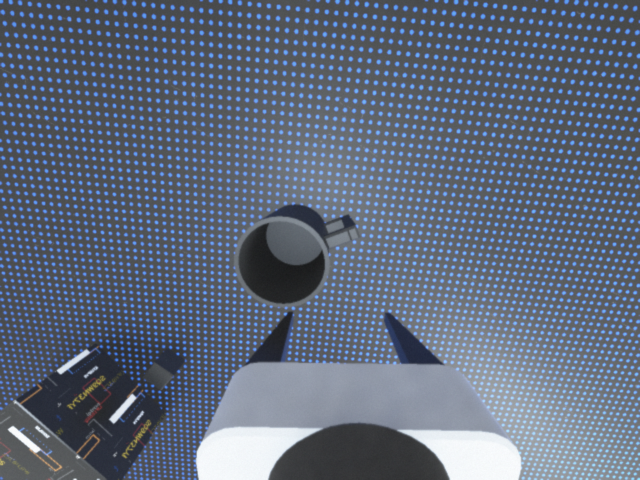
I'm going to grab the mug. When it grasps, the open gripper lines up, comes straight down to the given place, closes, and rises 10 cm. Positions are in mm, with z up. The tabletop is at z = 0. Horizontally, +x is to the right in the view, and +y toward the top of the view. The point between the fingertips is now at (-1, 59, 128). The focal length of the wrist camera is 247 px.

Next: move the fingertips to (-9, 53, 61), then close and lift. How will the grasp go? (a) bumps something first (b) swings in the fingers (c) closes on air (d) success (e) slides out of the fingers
a
